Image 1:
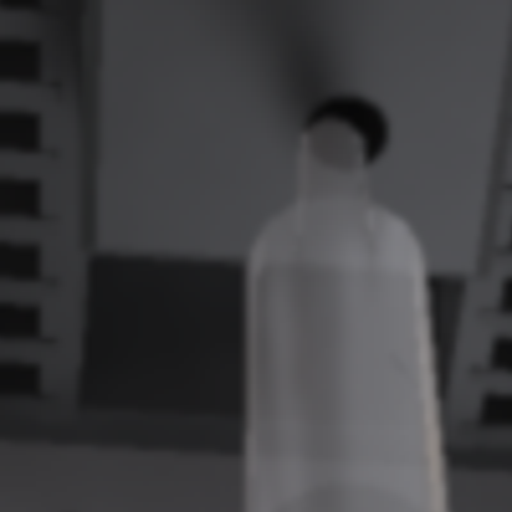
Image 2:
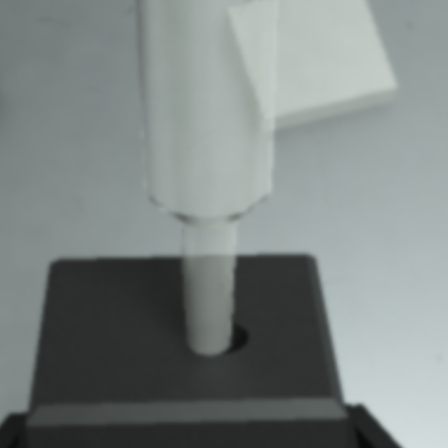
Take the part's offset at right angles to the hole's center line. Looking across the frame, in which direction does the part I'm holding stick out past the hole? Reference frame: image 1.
To the left.
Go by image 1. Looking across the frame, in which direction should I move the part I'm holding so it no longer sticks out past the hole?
To the right.
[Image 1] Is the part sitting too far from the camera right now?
Yes
